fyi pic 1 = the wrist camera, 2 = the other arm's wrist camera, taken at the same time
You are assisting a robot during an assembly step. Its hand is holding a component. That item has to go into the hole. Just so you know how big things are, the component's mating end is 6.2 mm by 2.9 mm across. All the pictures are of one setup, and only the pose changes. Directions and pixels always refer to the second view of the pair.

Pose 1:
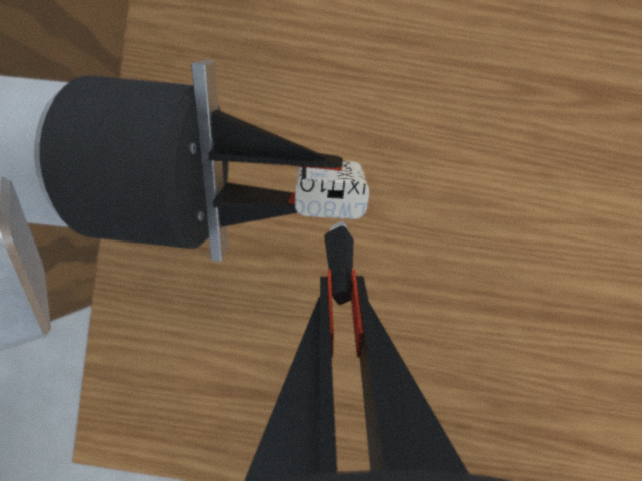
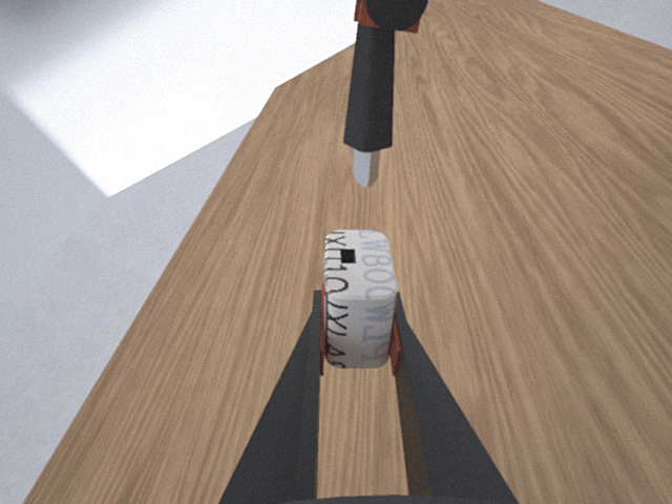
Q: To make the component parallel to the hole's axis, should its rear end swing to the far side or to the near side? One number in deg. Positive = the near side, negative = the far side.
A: -2
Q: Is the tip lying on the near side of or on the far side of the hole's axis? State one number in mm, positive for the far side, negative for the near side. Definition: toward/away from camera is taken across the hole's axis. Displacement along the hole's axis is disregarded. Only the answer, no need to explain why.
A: 0.4
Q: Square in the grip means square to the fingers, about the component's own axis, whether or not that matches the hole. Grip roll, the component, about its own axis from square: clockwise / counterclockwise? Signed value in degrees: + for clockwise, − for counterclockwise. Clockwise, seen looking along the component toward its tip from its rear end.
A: -31
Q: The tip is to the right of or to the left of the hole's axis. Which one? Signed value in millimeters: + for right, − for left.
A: 3.5
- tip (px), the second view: (364, 184)
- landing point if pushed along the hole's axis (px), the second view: (360, 255)

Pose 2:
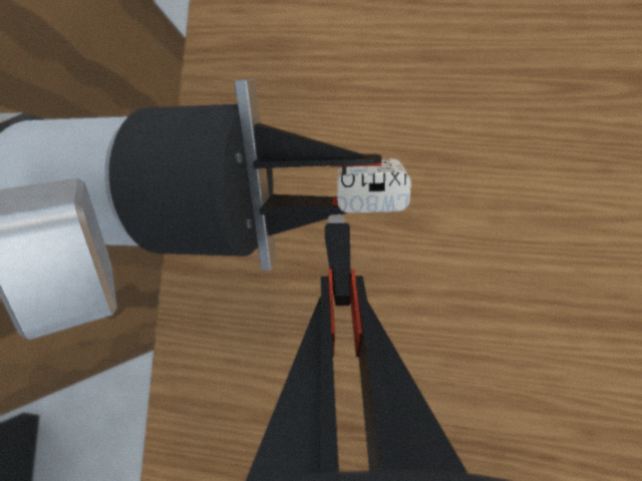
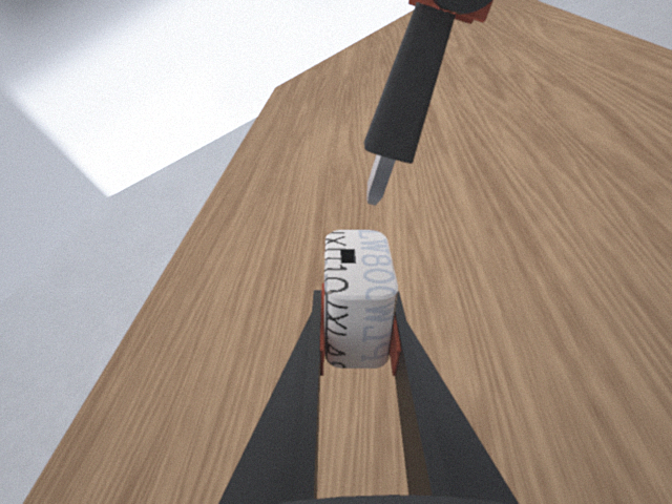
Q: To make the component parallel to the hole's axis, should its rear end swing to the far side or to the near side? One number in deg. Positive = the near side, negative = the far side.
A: 5
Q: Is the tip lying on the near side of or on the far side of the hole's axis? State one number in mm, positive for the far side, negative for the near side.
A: -18.1
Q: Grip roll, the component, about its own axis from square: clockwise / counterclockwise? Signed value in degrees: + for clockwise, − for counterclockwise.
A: 0
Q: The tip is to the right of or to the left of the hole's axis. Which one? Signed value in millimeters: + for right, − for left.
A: 4.8
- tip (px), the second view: (371, 201)
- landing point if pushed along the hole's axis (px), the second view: (364, 298)

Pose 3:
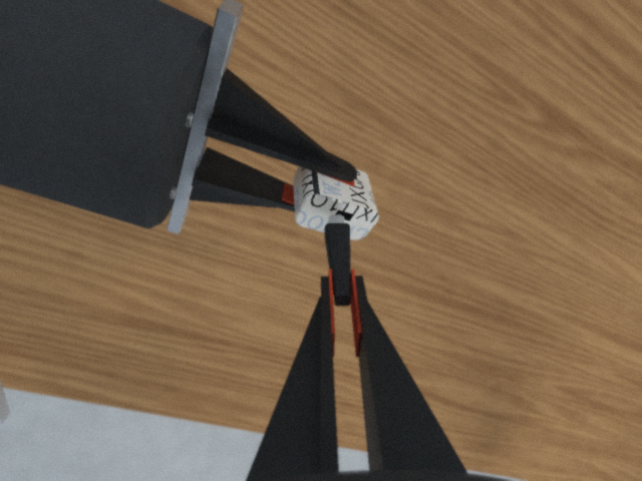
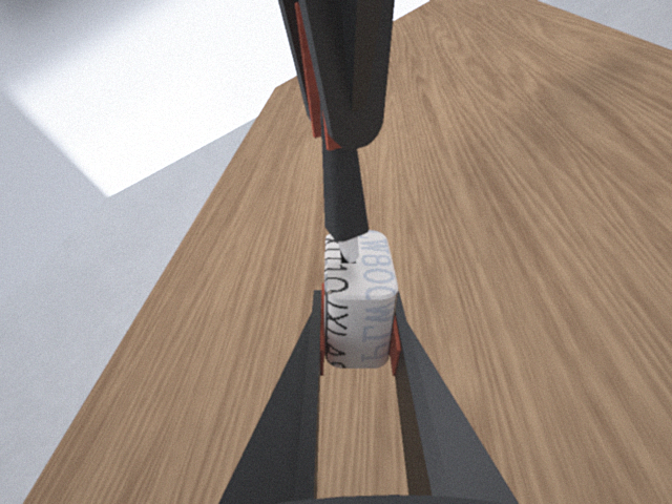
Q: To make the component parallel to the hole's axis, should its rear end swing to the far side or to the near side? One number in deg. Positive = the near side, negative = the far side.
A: -8
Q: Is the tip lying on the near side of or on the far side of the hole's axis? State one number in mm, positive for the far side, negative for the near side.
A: -3.8
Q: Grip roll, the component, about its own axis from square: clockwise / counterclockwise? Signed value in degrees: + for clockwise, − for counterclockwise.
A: 0
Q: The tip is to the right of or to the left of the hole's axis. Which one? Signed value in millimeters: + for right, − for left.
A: 0.4
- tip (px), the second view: (349, 258)
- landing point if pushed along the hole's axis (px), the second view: (349, 263)

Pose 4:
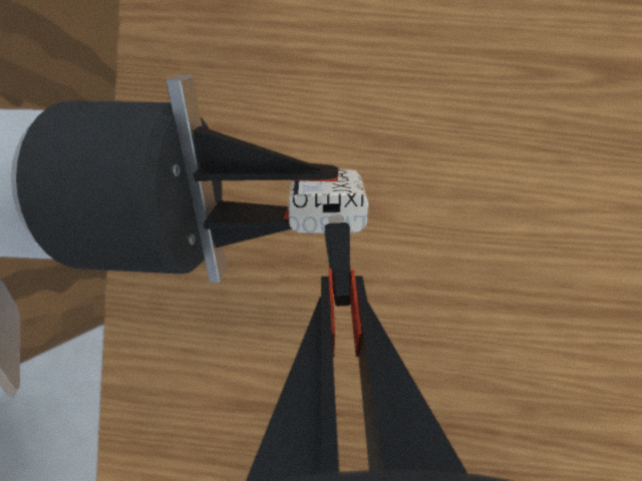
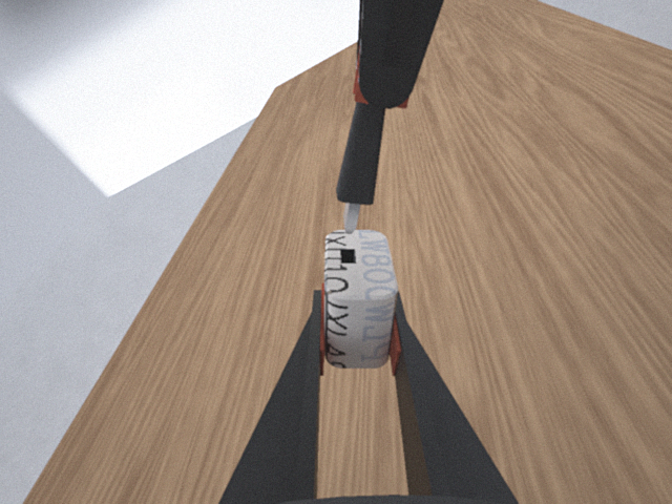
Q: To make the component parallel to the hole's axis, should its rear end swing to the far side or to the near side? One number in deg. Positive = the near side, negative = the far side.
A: 0
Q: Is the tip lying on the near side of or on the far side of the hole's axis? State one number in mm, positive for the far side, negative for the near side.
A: 1.3
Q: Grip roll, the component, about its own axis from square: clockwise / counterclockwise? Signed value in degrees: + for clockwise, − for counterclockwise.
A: -3
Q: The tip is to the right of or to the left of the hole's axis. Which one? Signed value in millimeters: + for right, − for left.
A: -0.3
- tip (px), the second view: (348, 230)
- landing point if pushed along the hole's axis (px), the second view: (347, 253)

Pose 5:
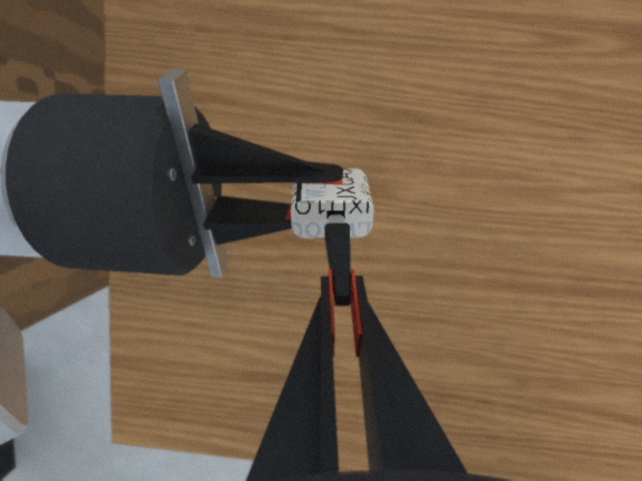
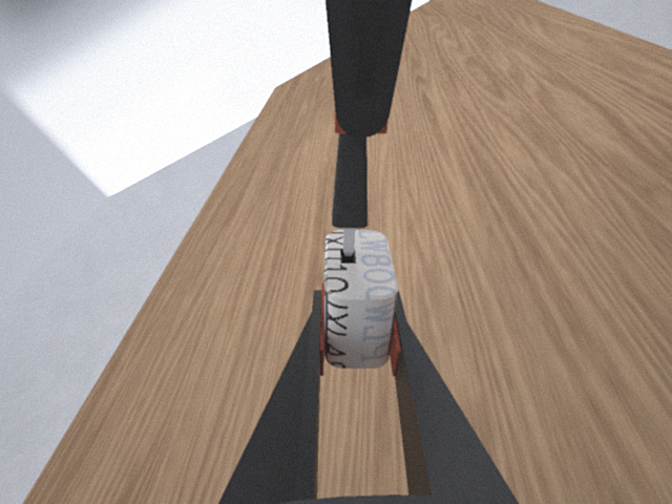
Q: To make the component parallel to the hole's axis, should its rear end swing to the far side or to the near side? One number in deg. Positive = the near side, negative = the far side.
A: 0
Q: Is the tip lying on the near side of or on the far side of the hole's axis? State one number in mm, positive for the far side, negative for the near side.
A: 0.0
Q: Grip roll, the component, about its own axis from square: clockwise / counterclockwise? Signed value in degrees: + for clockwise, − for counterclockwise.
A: 0
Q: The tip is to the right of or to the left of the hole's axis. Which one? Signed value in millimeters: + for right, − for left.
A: 0.0
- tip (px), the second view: (348, 252)
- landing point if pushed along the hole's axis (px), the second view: (348, 255)

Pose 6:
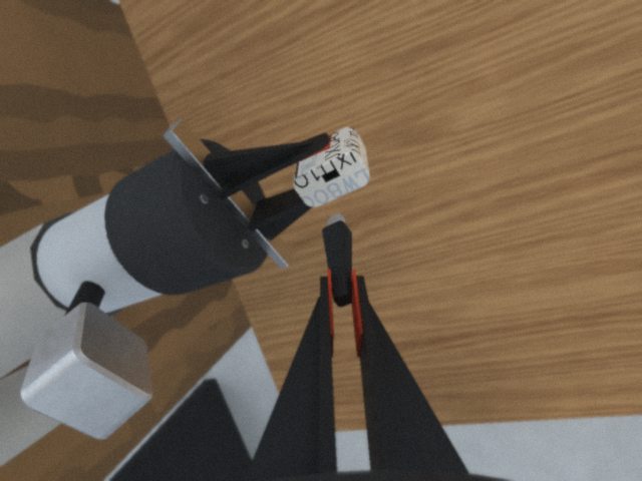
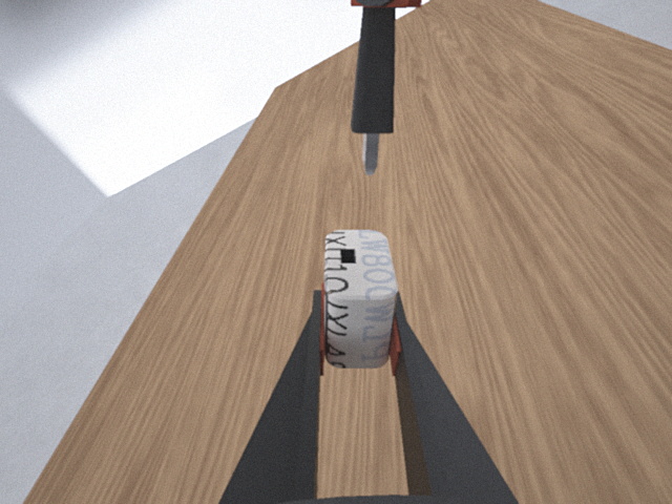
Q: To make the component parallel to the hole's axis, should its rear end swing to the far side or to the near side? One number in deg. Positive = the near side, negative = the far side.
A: 2
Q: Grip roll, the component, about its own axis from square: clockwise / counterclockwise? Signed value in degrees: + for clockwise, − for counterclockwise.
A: -31
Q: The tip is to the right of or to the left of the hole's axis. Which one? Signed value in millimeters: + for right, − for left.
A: 4.4
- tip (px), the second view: (368, 172)
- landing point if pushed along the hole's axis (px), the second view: (363, 256)
